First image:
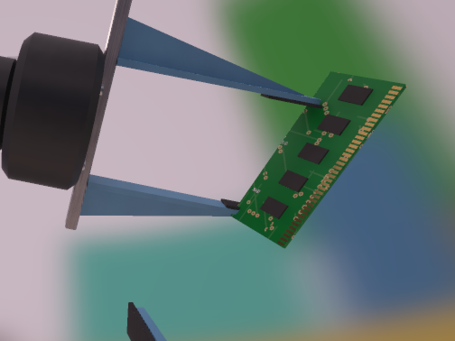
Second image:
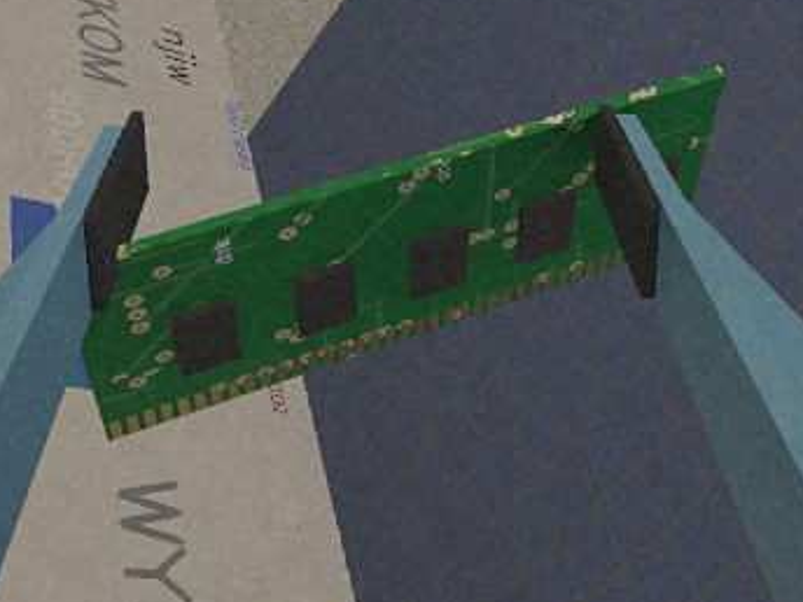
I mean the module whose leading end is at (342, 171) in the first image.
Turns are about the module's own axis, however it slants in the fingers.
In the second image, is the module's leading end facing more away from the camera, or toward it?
away

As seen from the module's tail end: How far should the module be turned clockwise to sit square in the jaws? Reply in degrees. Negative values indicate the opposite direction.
+19

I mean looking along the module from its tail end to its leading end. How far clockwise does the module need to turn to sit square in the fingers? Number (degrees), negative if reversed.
+19

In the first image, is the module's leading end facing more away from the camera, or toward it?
toward
